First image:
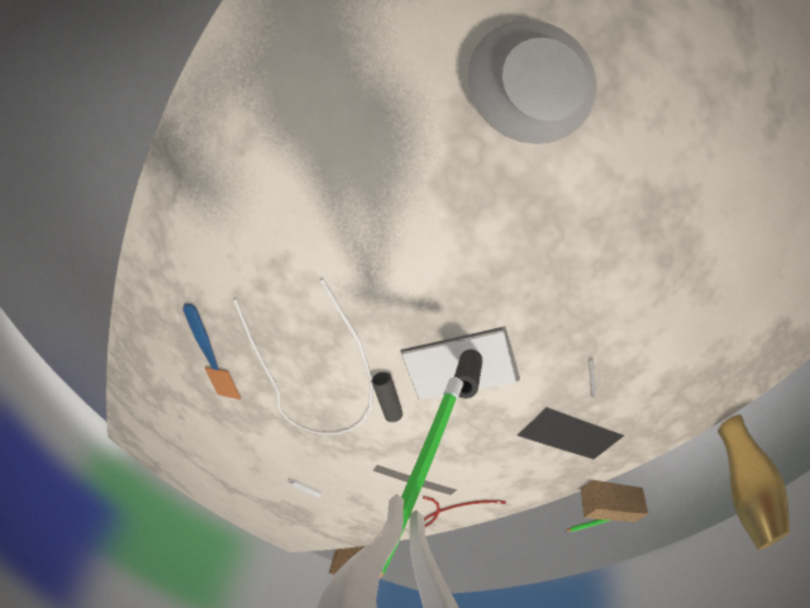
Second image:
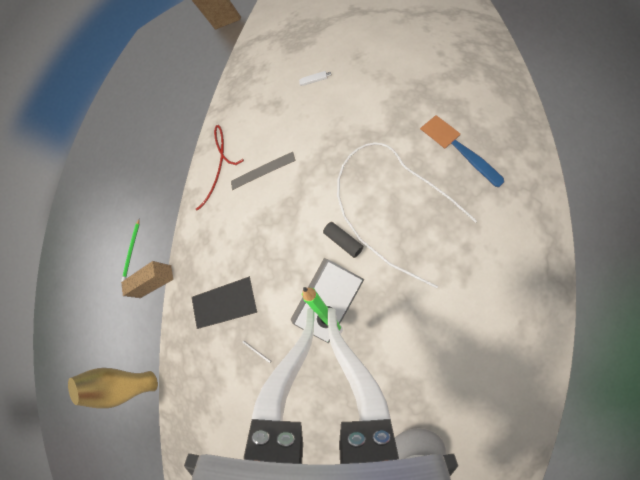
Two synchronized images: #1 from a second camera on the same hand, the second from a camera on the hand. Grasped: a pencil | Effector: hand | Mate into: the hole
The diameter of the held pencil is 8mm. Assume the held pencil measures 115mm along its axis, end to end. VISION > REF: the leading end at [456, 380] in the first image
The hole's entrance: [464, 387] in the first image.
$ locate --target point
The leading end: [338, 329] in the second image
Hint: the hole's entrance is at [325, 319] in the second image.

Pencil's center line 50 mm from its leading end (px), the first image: [424, 461]
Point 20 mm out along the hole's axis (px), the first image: [460, 406]
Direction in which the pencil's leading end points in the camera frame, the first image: [0.37, -0.64, 0.68]
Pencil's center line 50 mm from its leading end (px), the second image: [328, 317]
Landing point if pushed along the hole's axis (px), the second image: [338, 326]
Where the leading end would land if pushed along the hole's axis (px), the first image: [459, 368]

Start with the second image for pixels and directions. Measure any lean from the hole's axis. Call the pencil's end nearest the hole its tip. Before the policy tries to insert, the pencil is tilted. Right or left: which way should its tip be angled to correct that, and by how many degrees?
Left, 8.1 degrees

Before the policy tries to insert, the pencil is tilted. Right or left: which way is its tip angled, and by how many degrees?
Right, 8.1 degrees

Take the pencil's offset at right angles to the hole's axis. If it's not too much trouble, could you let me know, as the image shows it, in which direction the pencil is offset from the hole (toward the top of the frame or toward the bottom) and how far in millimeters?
Toward the bottom of the frame, 6.5 mm

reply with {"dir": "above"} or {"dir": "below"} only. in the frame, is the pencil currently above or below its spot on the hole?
{"dir": "below"}

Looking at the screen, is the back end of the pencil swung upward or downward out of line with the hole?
upward

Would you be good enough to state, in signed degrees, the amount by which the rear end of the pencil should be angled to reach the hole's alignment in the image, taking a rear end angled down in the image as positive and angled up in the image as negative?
+20.7°

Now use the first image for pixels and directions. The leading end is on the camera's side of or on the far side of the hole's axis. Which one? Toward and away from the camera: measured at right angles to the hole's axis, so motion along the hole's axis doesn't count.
Camera's side

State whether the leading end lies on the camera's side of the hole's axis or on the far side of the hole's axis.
Camera's side

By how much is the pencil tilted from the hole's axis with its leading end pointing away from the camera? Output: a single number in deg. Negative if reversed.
-22.0
